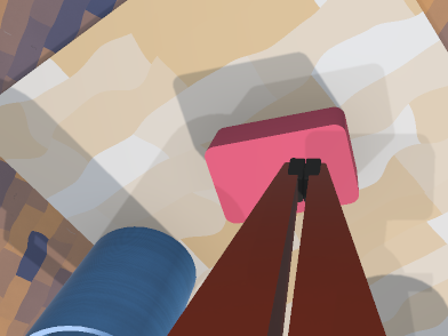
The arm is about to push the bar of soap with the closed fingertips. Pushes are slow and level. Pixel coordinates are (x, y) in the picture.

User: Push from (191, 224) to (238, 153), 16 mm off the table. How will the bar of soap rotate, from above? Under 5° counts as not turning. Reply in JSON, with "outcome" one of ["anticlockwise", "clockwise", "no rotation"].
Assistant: {"outcome": "clockwise"}
